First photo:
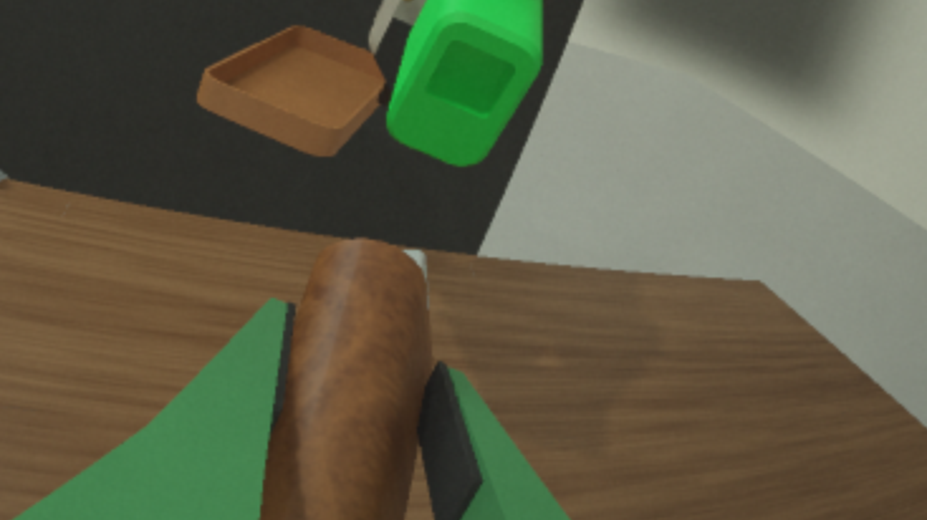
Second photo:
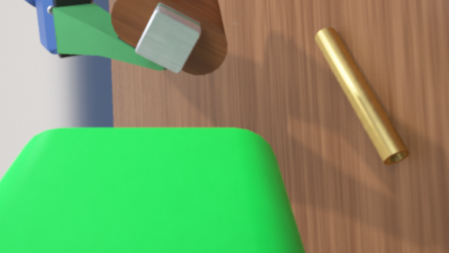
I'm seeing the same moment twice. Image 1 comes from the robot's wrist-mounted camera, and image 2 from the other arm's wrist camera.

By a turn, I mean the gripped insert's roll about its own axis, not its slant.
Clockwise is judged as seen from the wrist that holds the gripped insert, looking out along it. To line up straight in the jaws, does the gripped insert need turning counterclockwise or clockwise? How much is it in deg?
Clockwise, 28°
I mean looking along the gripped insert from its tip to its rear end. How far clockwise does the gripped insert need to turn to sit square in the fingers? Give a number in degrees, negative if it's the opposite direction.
-28
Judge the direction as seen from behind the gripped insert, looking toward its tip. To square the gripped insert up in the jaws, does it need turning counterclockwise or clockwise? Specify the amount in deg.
Clockwise, 28°
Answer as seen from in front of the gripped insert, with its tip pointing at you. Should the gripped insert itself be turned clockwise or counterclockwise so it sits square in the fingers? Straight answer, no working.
Counterclockwise
